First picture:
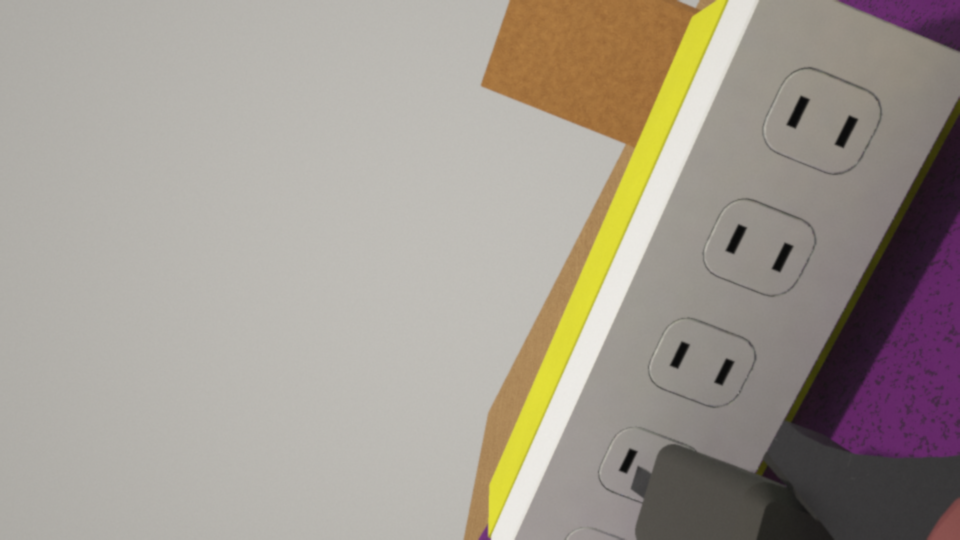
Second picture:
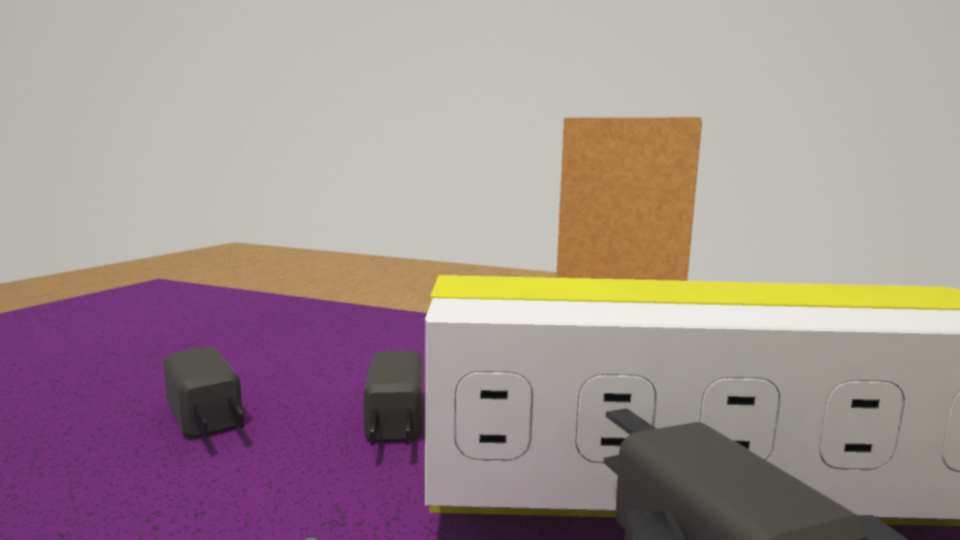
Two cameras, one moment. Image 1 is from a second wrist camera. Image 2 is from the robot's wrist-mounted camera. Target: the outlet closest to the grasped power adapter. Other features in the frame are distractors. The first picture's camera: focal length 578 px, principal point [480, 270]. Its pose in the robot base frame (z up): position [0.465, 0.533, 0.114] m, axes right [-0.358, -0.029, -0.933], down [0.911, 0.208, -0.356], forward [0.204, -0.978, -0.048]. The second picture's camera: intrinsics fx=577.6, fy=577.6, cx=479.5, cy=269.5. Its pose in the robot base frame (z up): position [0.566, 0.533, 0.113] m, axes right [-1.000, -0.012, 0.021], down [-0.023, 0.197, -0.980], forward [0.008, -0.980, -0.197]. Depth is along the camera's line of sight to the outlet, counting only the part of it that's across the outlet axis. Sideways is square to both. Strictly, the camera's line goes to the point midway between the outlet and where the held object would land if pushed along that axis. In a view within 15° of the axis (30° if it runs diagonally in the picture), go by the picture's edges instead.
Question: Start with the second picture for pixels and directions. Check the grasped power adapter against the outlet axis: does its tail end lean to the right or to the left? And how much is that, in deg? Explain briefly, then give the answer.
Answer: Tip at [614, 434]
30 mm back along its center line: [692, 496]
If it were straight, that would be at [645, 503]
The difference has a component of 46.0 px to the right
At about 4.8 px/mm, that's 46.0 / 4.8 = 9.6 mm
Its tail end leans asin(9.6 / 30) = 19° that way, so its tip points to the left
So: 19 degrees right

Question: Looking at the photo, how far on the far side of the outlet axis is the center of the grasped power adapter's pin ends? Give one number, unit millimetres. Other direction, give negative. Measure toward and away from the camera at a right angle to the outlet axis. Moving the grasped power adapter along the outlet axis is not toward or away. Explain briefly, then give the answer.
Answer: The second picture: tip at [614, 434], outlet at [615, 420]
The first picture: tip at [658, 485], outlet at [649, 469]
Let g be the gap along the axis, d the offset away from the second picture's camera, and s the offset to the right in the second picture
s ≈ -2.0 mm
In the second picture it looks 3.2 mm out along the axis: 0.48 g + 0.88 d + 0.01 s = 3.2
In the first picture it looks 0.2 mm across the axis (right is positive): 0.94 d + 0.35 s = 0.2
Solving: g = 5.0 mm, d = 1.0 mm
So: 1.0
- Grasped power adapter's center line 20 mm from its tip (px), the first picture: [691, 506]
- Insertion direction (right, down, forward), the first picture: [0.03, -0.21, 0.98]
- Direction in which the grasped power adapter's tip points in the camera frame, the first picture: [-0.07, 0.13, 0.99]
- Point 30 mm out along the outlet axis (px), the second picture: [645, 482]
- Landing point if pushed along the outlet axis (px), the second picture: [610, 425]
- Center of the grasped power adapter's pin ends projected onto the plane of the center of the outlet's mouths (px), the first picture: [653, 475]

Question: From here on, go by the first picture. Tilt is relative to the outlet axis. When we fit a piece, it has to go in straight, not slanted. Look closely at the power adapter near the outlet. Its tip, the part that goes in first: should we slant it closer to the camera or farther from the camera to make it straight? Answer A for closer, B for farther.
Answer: A

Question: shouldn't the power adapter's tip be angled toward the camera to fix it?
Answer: yes
